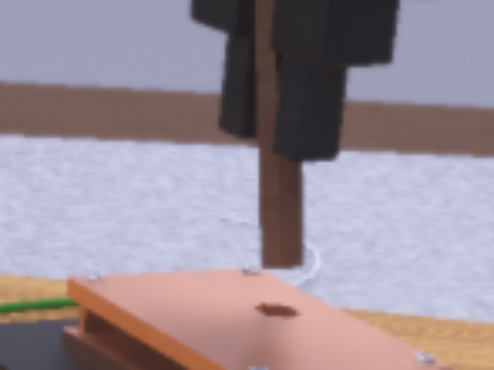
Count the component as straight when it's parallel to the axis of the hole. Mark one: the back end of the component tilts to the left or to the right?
left
